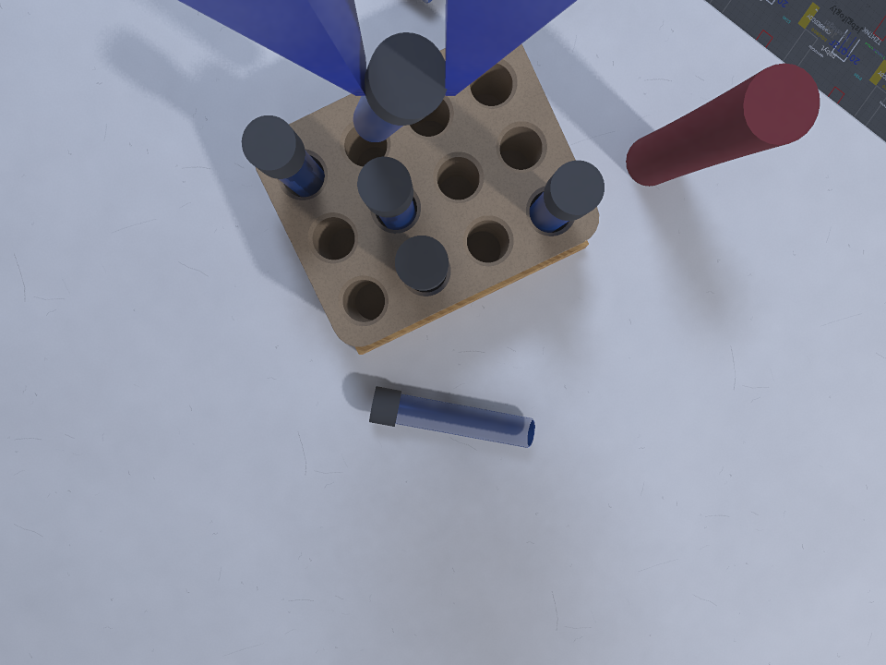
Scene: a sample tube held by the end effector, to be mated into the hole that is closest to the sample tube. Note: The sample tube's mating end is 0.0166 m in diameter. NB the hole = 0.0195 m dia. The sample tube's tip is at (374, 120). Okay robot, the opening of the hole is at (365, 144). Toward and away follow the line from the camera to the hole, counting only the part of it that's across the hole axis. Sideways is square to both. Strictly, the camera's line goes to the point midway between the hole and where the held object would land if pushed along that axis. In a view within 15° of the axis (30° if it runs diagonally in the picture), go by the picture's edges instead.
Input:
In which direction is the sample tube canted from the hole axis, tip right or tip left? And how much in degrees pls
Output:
Left, 7°
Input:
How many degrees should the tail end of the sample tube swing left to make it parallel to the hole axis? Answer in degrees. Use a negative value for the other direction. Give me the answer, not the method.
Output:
7
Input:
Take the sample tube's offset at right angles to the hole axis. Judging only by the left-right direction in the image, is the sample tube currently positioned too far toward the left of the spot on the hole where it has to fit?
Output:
No
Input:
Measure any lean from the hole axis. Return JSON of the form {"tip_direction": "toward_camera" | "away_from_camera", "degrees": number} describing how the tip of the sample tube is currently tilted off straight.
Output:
{"tip_direction": "away_from_camera", "degrees": 15}
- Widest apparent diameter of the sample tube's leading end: 40 px
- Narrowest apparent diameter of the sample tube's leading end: 37 px
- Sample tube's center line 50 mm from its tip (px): (389, 101)
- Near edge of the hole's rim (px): (373, 164)
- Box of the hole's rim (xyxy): [343, 122, 386, 165]
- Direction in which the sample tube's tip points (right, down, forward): [-0.21, -0.23, 0.95]
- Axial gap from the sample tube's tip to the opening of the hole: 31 mm
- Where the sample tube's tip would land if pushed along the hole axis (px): (382, 143)
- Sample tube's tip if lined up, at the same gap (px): (354, 121)
